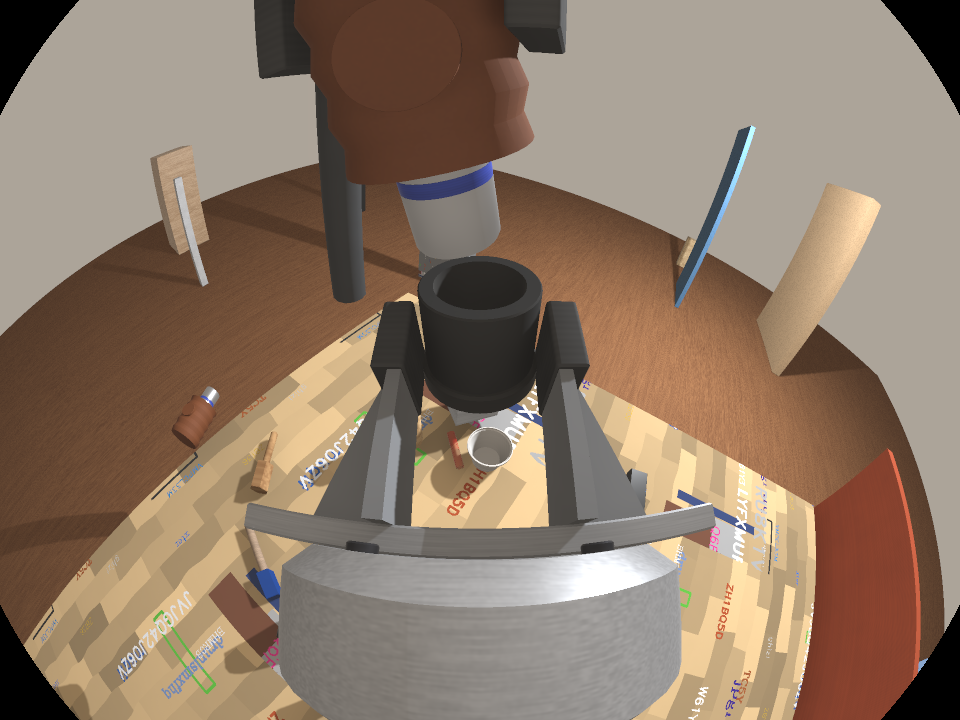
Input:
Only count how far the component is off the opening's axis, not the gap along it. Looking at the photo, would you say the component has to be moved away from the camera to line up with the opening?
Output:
No
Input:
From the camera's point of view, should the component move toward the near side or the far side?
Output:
Toward the near side.
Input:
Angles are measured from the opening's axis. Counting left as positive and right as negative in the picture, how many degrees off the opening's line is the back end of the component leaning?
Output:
9°
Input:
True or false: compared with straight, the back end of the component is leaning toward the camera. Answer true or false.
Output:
true
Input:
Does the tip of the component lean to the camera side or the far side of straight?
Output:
It leans to the far side, by 8°.
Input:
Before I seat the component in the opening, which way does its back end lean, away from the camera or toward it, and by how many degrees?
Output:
Toward the camera, by 8 degrees.
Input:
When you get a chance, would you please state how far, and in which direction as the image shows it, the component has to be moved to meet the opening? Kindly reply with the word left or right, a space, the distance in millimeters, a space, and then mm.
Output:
right 4.8 mm
